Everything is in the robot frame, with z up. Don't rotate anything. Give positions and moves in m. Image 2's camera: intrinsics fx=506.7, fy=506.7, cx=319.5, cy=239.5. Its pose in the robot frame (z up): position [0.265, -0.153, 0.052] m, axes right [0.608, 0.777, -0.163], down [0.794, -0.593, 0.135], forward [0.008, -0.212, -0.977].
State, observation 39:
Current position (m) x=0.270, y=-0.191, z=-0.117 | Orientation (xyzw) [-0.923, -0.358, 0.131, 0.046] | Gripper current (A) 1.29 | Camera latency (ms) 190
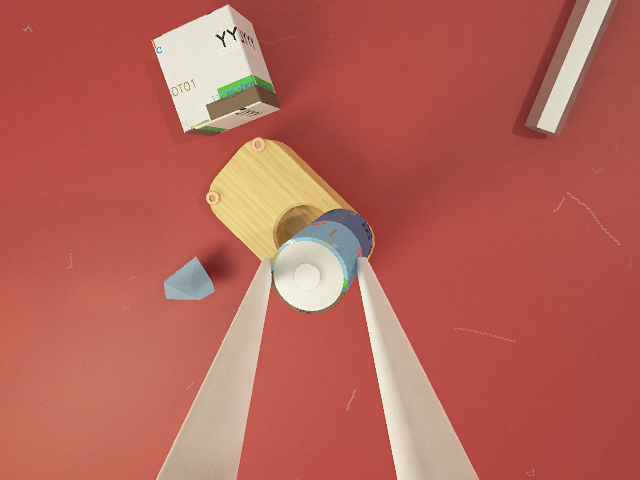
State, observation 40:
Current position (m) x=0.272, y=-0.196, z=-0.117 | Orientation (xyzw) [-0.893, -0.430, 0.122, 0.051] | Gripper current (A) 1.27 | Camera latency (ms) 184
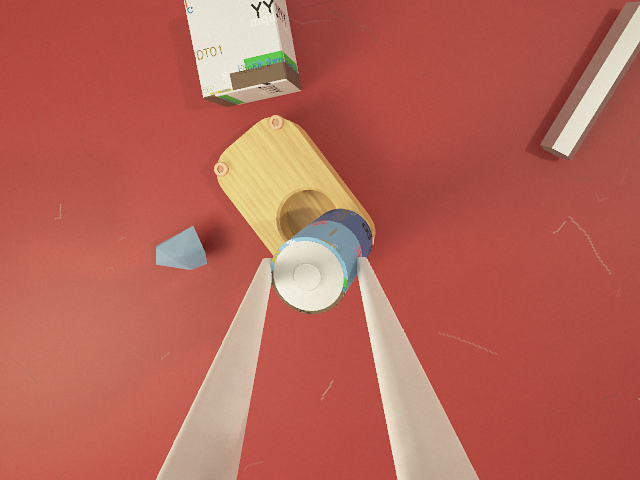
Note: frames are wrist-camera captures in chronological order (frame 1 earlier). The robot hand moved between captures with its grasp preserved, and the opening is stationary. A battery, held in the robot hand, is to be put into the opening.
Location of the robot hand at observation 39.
x=0.270, y=-0.191, z=-0.117
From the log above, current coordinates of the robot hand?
x=0.272, y=-0.196, z=-0.117
